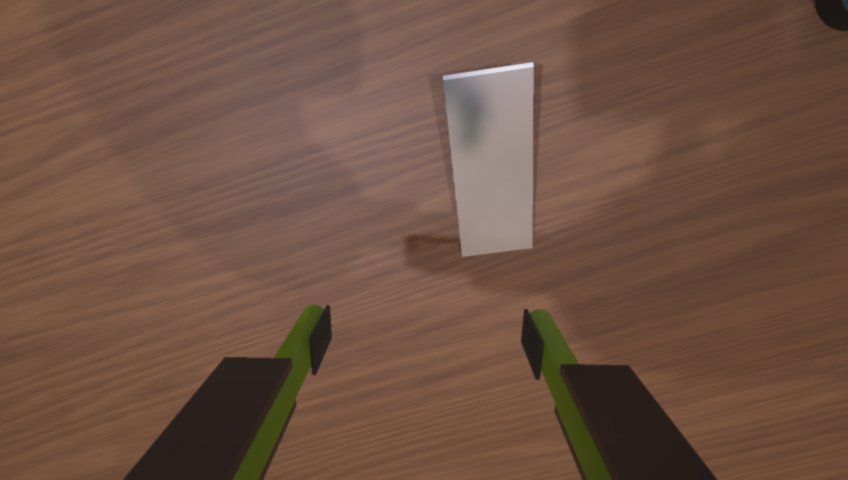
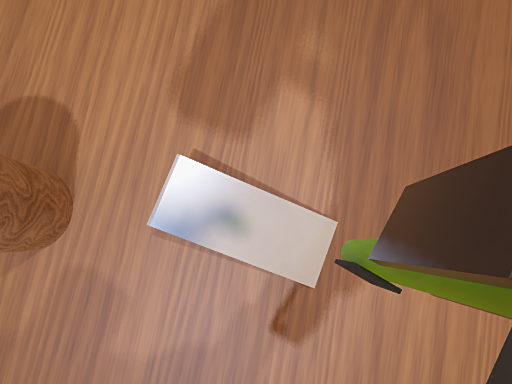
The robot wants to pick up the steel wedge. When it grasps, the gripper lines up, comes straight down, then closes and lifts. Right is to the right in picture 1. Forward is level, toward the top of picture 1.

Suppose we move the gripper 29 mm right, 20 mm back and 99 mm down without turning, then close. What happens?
The fingers miss it, and close on air.

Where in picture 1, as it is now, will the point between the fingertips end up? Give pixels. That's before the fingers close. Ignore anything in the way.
(474, 273)
